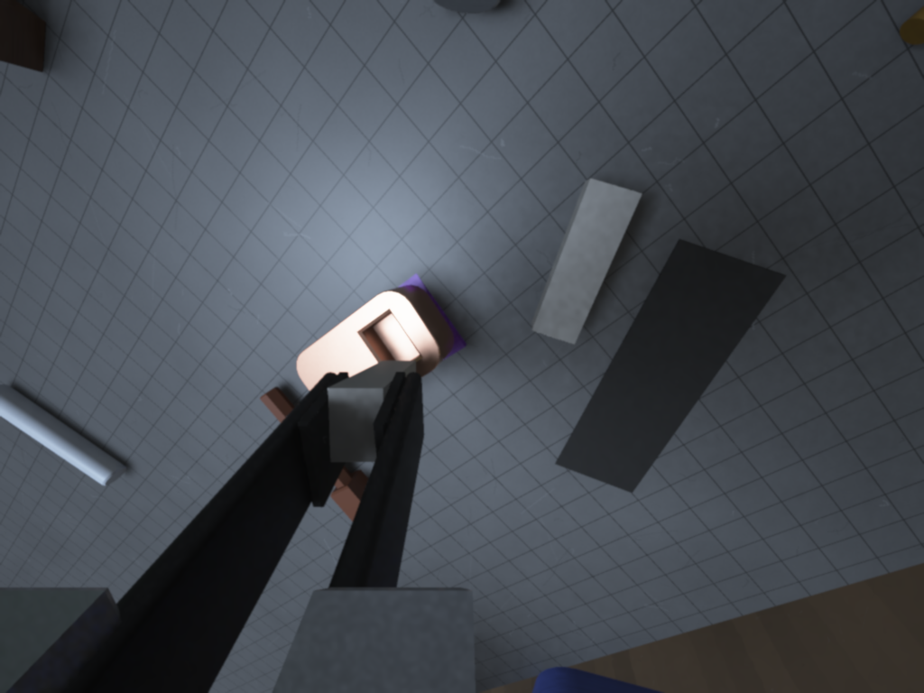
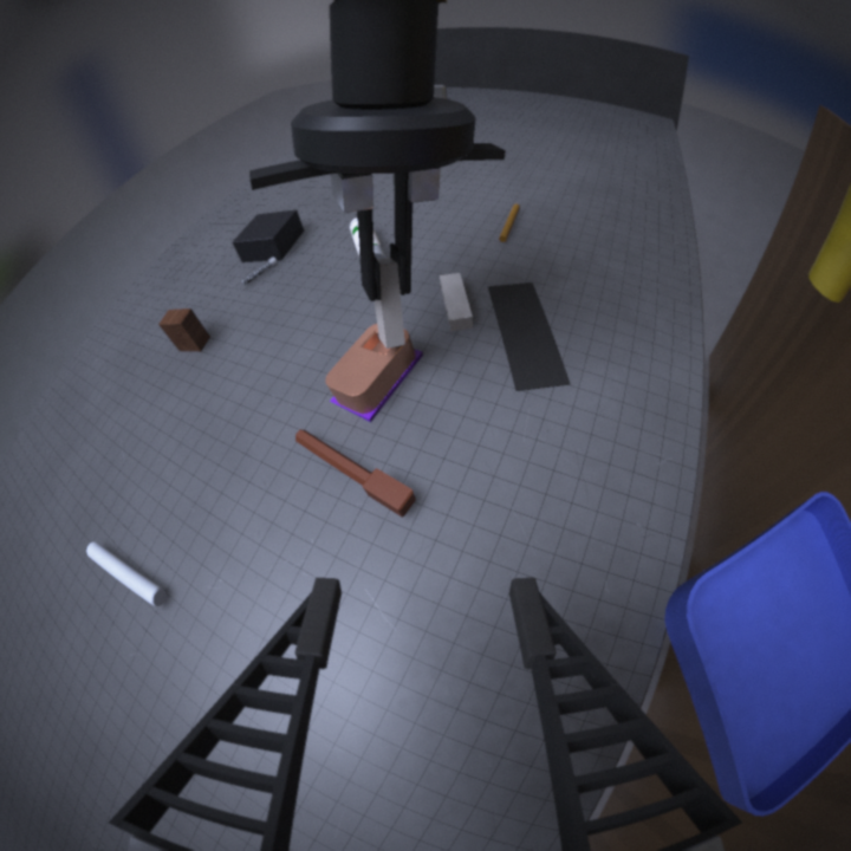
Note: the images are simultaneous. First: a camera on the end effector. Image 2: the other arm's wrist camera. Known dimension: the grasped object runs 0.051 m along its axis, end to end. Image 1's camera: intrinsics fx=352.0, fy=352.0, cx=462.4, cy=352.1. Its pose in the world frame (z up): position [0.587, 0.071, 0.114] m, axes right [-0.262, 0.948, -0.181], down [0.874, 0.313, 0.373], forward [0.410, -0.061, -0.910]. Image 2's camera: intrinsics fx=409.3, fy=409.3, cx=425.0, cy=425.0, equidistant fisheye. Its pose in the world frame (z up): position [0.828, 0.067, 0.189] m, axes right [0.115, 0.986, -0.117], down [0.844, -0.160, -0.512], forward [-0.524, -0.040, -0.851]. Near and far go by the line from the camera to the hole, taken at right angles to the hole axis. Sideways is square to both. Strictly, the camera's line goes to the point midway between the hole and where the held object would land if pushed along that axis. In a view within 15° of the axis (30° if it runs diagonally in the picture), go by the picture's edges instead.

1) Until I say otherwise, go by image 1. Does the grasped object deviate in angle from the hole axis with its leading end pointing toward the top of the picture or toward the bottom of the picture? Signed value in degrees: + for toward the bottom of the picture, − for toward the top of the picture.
1
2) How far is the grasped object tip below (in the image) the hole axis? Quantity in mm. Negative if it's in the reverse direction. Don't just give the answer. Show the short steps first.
Leading end at (399, 382), hole at (389, 344)
Gap along the axis ≈ 6.5 mm
Pushed straight in, it lands at (407, 376)
Its miss has a component of 36.0 px toward the bottom of the picture
Scale that way ≈ 2.73 px/mm
Offset = 36.0 / 2.73 = 13.2 mm
So: 13.2
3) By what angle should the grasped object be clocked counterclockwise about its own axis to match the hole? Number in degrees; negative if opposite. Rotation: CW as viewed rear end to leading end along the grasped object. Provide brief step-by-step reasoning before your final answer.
Across its leading end, its midline runs from (399, 360) to (400, 404)
Matched to the hole, that would run from (387, 363) to (412, 401)
So it's rolled about 33° clockwise
So: 33
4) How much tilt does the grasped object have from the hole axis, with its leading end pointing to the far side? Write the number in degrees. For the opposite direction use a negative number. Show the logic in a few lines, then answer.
Leading end at (399, 382)
50 mm back along its center line: (357, 424)
If it were straight, that would be at (307, 464)
The difference has a component of 55.2 px to the near side
At about 3.54 px/mm, that's 55.2 / 3.54 = 15.6 mm
Its rear end leans asin(15.6 / 50) = 18° that way, so its leading end points to the far side
So: 18
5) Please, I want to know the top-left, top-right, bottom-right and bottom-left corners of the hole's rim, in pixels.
(360, 332), (389, 312), (419, 356), (389, 375)
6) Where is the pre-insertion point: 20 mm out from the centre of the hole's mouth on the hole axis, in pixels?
(361, 361)
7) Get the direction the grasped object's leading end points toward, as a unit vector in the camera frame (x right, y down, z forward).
[0.00, -0.09, 1.00]
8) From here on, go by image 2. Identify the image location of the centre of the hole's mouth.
(379, 341)
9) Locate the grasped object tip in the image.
(391, 341)
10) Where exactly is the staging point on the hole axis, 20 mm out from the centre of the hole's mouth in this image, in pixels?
(370, 319)
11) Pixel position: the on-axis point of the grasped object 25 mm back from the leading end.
(387, 303)
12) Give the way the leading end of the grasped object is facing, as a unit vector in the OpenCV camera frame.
[0.06, 0.77, 0.63]
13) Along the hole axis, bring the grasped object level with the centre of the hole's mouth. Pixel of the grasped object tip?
(394, 348)
